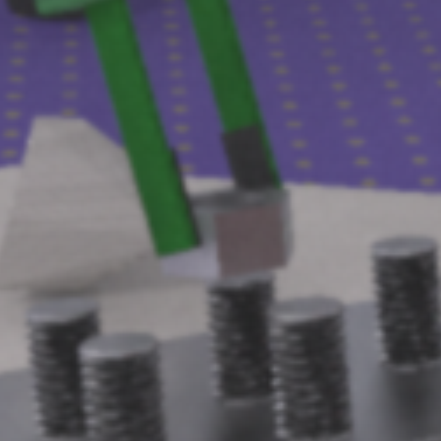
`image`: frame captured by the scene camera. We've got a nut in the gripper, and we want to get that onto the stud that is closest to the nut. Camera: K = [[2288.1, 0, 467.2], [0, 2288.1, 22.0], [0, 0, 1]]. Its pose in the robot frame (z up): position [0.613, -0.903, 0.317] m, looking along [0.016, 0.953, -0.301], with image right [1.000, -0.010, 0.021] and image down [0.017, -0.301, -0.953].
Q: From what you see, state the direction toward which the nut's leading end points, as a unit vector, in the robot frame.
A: [0.09, -0.18, -0.98]
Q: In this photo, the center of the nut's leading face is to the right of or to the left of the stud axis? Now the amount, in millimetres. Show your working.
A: Leading end at [229, 263], stud at [239, 274]
Gap along the axis ≈ 6.6 mm
Pushed straight on, it lands at [232, 288]
Its miss has a component of 8.3 px to the left
Scale that way ≈ 3.8 px/mm
Offset = 8.3 / 3.8 = 2.2 mm
Final answer: left, 2.2 mm
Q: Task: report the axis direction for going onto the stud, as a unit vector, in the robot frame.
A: [0.09, -0.18, -0.98]
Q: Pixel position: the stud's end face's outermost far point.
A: [238, 266]
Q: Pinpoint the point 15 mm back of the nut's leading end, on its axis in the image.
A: [225, 207]
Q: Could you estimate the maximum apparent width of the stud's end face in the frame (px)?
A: 68 px
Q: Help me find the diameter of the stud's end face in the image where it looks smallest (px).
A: 15 px
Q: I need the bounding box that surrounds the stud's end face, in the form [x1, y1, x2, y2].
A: [205, 265, 272, 282]
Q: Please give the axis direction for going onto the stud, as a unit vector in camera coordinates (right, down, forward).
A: [0.07, 0.99, 0.13]
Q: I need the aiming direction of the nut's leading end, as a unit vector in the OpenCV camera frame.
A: [0.07, 0.99, 0.12]
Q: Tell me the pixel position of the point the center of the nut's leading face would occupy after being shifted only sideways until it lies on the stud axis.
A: [237, 250]
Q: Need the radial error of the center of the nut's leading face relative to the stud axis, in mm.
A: 15.5 mm
